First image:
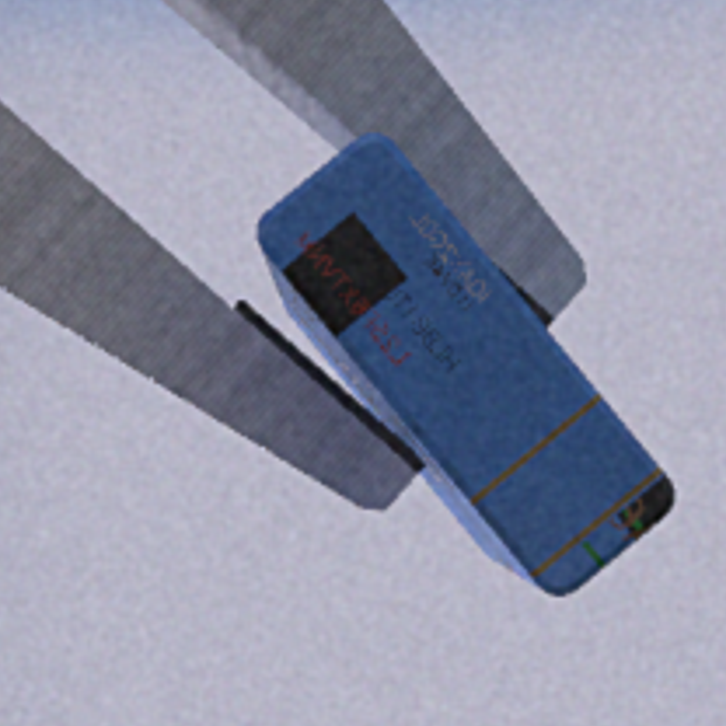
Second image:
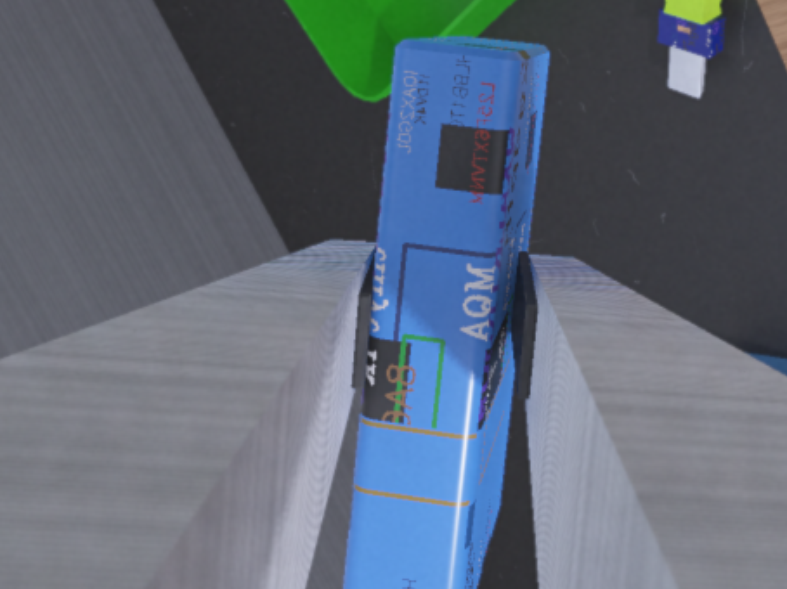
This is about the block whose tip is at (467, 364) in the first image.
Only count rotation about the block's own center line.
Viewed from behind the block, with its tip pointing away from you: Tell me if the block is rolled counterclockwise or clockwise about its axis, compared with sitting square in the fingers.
Counterclockwise

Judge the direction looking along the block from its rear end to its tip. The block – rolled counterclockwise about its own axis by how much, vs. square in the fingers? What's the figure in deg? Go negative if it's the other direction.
9
